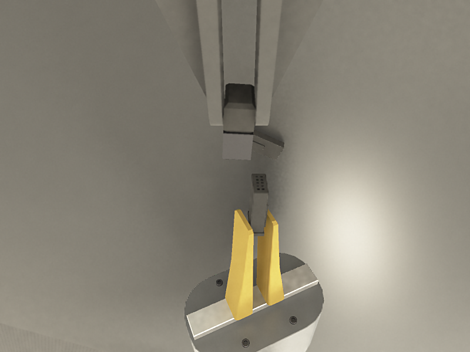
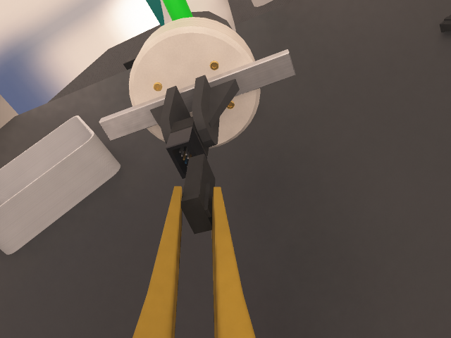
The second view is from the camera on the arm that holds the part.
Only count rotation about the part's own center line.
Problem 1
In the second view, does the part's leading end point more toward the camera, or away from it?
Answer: Away

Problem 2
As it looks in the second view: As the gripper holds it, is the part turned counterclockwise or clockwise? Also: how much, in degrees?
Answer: Counterclockwise, 22°
